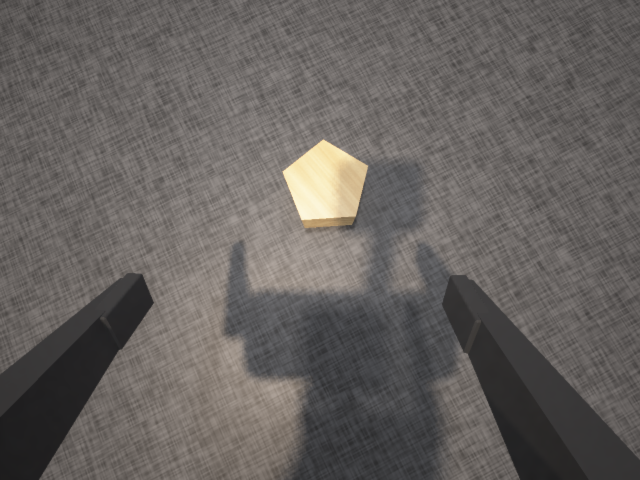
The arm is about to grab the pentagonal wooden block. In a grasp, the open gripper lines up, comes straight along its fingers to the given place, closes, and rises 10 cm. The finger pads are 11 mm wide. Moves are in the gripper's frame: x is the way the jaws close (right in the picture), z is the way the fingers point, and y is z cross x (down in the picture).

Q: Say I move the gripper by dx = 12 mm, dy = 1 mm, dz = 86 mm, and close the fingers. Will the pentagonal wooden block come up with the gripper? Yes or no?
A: Yes

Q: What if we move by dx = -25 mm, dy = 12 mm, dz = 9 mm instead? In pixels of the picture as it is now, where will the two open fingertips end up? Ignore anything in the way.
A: (107, 295) and (365, 297)

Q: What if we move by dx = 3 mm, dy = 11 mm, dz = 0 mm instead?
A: (166, 311) and (447, 313)
